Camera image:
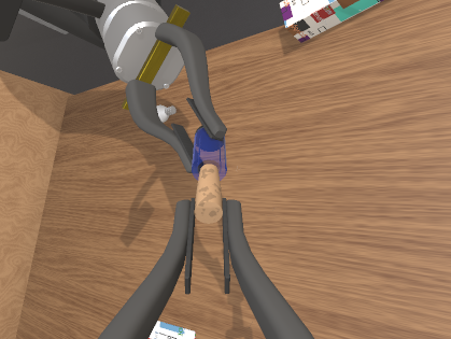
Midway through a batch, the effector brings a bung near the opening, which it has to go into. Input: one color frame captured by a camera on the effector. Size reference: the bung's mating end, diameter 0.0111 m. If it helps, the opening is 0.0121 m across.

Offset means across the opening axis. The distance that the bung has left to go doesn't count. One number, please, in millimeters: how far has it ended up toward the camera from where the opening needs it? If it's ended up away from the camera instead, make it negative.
+3.3 mm
